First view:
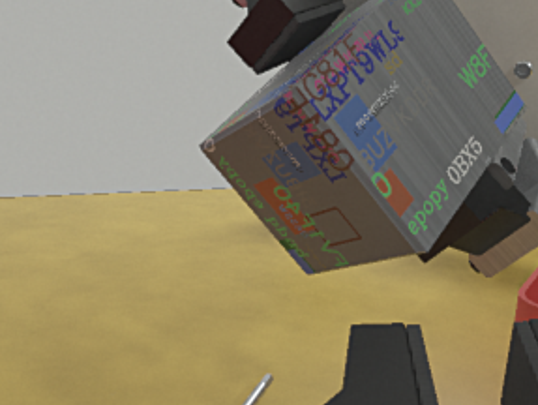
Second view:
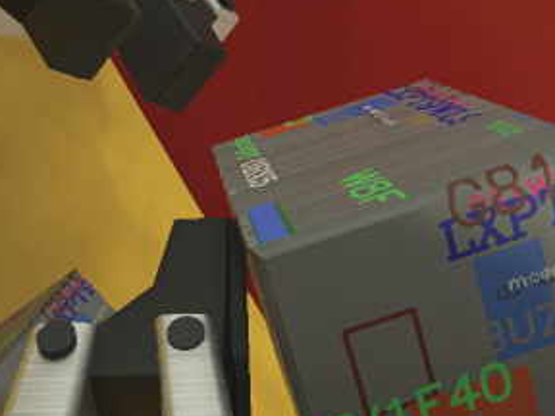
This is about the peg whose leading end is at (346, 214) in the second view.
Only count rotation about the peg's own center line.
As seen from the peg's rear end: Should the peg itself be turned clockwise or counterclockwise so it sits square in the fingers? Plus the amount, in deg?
Clockwise, 14.5°

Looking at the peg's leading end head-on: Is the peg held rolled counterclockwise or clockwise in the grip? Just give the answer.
Clockwise

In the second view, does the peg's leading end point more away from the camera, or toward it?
Away

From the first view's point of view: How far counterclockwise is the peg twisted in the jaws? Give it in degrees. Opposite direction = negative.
-14.5

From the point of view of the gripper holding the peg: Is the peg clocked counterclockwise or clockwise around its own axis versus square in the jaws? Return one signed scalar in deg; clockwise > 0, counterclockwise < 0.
-14.5
